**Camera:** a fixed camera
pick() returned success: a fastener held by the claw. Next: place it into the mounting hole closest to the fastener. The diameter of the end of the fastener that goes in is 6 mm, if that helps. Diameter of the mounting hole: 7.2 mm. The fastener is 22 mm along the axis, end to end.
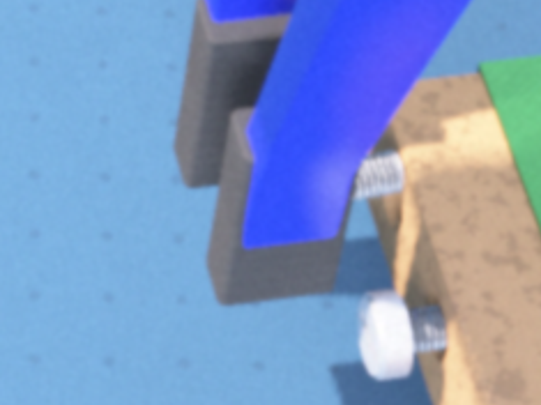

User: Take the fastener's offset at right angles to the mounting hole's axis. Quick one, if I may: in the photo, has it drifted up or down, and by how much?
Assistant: Up, 3.6 mm

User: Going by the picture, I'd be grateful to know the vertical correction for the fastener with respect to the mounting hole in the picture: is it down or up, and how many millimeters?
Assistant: Down, 3.6 mm

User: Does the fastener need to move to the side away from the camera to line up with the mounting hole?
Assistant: Yes
